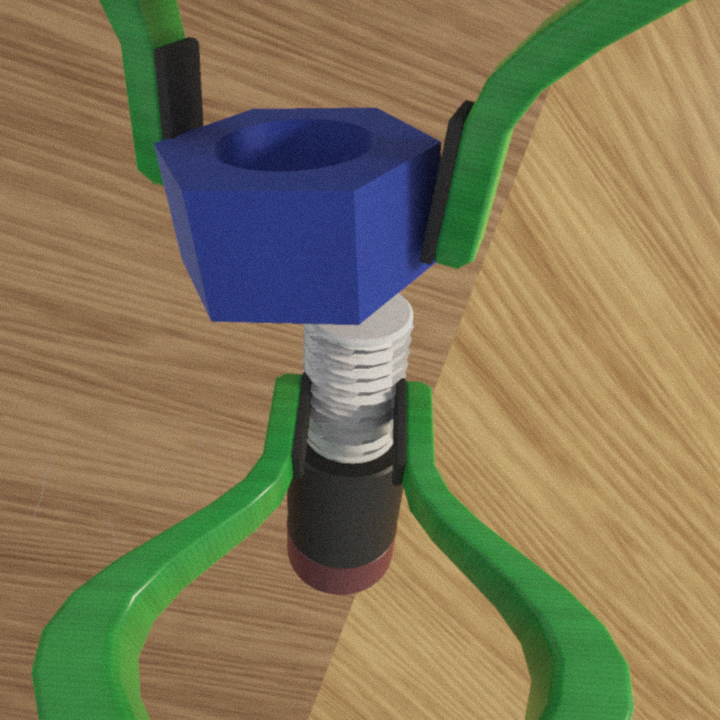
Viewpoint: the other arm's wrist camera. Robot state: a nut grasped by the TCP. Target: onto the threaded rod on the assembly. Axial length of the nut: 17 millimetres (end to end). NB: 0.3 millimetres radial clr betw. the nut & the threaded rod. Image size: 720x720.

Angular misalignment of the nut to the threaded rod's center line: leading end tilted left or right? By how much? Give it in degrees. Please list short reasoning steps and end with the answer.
Leading end at (306,262)
10 mm back along its center line: (299,195)
If it were straight, that would be at (306,197)
The difference has a component of 7.6 px left
At about 7.53 px/mm, that's 7.6 / 7.53 = 1.0 mm
Its back end leans asin(1.0 / 10) = 6° that way, so its leading end points right
So: Right, 6°

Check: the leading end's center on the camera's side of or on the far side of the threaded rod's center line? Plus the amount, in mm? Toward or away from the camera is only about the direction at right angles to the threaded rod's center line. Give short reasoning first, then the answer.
Leading end at (306,262), threaded rod at (359,307)
Gap along the axis ≈ 15.4 mm
Pushed straight on, it lands at (305,346)
Its miss has a component of 41.3 px towards the camera
Scale that way ≈ 3.55 px/mm
Offset = 41.3 / 3.55 = 11.6 mm
So: Camera's side, 11.6 mm

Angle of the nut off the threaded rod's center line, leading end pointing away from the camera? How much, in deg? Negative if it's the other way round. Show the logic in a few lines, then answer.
Leading end at (306,262)
10 mm back along its center line: (299,195)
If it were straight, that would be at (306,197)
The difference has a component of 1.4 px away from the camera
At about 3.25 px/mm, that's 1.4 / 3.25 = 0.4 mm
Its back end leans asin(0.4 / 10) = 2° that way, so its leading end points towards the camera
So: -2

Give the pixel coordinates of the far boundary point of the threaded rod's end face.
(359,280)

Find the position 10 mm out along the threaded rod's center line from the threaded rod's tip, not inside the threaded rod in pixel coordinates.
(363,257)

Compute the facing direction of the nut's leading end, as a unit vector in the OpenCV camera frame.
[0.04, 0.80, 0.60]
